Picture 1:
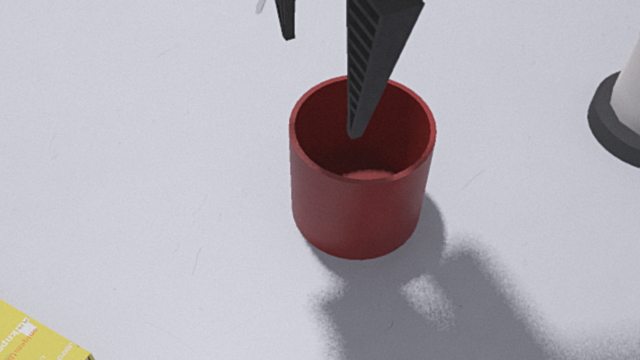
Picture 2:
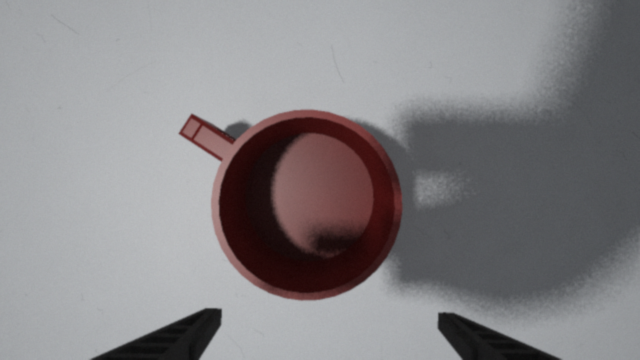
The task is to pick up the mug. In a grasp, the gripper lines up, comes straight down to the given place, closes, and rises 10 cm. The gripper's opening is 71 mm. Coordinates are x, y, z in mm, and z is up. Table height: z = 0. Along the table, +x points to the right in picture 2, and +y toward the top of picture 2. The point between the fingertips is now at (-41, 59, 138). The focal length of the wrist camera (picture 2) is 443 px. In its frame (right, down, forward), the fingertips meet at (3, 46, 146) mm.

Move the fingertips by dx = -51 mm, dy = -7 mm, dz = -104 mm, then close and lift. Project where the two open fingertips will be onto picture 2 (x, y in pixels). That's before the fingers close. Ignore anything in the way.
(170, 271) and (296, 273)

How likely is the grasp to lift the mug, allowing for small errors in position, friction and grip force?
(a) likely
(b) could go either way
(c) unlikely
c
